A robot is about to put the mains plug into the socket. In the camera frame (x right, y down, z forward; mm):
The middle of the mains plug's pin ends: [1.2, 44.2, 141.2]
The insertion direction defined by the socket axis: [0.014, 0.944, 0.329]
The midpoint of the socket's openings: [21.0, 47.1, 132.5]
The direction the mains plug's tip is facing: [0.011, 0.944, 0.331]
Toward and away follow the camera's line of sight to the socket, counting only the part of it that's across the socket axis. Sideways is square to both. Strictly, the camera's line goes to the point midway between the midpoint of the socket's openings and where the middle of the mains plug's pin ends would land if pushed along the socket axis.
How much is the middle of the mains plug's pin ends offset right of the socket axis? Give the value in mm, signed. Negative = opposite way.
-20.5
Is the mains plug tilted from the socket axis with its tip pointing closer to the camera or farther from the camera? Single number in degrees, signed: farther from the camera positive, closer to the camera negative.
0
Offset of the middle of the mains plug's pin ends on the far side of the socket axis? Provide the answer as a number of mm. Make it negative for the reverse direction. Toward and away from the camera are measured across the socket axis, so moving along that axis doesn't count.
7.5
